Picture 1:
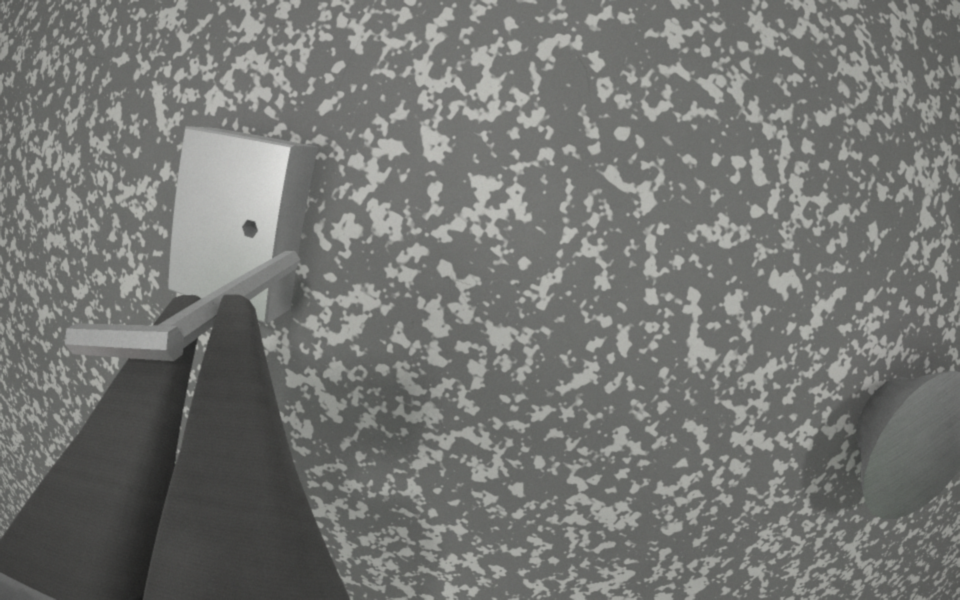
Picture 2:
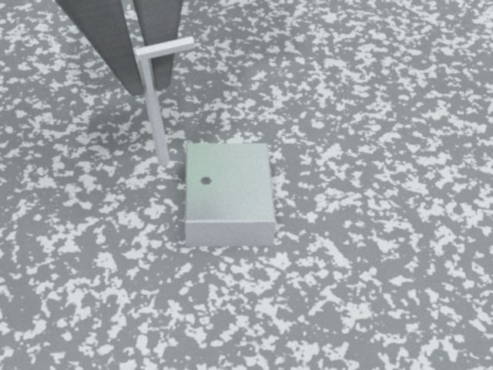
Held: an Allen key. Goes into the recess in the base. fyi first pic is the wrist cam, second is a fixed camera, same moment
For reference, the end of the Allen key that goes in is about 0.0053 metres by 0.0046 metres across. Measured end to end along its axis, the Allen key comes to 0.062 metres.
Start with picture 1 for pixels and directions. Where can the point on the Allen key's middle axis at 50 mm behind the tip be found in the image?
[190, 323]

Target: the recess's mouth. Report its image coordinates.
[249, 228]

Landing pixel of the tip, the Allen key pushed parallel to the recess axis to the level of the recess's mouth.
[305, 253]

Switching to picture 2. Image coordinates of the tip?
[164, 162]

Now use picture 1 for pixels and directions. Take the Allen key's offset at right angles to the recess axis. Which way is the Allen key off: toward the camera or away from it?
Toward the camera, 15 mm.

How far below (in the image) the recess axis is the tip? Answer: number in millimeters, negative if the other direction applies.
+11

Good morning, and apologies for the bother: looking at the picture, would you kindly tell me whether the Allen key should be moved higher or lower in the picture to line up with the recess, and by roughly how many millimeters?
Higher, by 11 mm

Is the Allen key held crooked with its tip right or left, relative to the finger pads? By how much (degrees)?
0.0°

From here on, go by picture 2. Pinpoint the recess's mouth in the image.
[206, 180]

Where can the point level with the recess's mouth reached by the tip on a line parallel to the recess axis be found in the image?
[164, 176]

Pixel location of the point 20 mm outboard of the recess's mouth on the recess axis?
[206, 147]

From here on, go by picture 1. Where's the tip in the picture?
[291, 259]

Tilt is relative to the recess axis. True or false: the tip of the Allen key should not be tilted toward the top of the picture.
True

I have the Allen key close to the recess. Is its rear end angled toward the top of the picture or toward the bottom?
Bottom

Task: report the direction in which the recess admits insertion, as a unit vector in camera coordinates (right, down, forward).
[0.11, -0.27, 0.96]

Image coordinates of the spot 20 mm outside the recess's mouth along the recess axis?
[209, 239]

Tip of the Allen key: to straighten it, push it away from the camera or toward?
Toward

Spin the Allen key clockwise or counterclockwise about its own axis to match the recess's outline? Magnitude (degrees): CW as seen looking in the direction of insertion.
Clockwise, 14.3°

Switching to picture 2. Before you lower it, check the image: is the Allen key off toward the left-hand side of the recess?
Yes

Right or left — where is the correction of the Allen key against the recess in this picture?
Right

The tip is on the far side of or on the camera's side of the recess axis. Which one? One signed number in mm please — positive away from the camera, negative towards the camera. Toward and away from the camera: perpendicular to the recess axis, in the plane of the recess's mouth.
+3
